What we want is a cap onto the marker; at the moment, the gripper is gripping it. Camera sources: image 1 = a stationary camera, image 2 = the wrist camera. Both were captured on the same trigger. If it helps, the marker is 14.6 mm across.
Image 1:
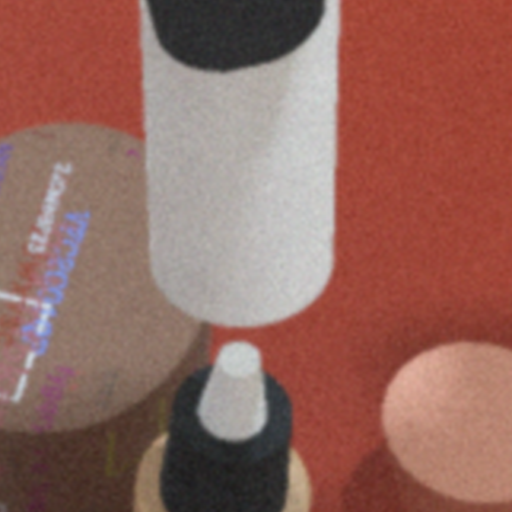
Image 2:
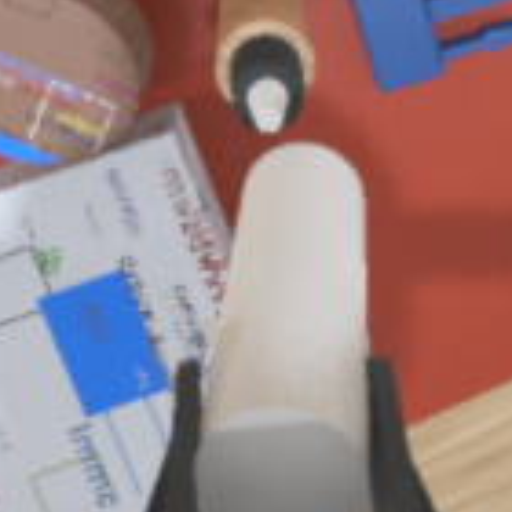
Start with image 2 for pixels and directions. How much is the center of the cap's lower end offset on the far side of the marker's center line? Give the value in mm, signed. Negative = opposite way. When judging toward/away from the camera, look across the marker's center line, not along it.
3
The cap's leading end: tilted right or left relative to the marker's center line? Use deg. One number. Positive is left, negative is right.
-6
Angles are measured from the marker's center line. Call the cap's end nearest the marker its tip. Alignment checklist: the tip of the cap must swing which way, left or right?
left
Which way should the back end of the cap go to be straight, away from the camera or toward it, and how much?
Toward the camera, 3 degrees.
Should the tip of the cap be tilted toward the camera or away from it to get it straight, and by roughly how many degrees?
Away from the camera, 3°
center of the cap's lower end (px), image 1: (241, 259)
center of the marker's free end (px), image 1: (239, 359)
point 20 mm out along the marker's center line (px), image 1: (253, 244)
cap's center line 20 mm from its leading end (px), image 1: (240, 116)
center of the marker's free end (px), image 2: (269, 120)
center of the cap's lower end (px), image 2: (303, 197)
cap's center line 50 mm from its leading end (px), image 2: (282, 453)
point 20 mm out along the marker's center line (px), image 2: (272, 172)
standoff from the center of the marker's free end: 24 mm
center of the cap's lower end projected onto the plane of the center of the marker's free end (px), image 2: (294, 132)
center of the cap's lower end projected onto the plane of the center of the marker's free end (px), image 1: (225, 396)
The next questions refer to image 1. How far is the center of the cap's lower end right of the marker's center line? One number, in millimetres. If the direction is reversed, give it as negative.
-1
